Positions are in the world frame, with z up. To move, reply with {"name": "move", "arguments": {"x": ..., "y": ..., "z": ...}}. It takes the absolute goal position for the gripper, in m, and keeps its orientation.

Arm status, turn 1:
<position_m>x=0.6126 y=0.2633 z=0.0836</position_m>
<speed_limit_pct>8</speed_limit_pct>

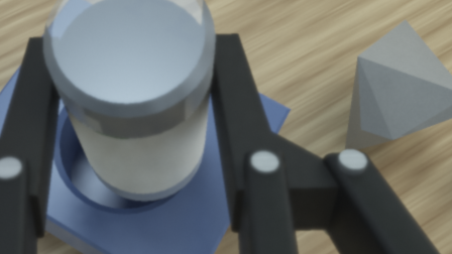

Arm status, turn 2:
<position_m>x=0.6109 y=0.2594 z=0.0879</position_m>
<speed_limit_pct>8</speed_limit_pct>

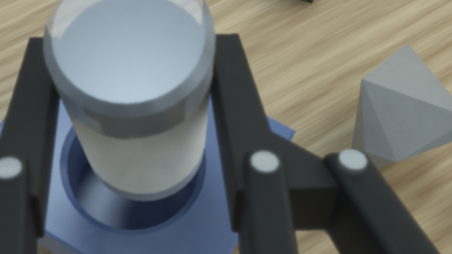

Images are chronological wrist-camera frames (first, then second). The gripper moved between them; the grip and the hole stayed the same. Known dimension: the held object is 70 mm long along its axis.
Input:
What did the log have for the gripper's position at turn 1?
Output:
x=0.6126 y=0.2633 z=0.0836

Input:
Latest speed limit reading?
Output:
8%

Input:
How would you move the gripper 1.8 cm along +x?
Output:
{"name": "move", "arguments": {"x": 0.6289, "y": 0.2594, "z": 0.0879}}
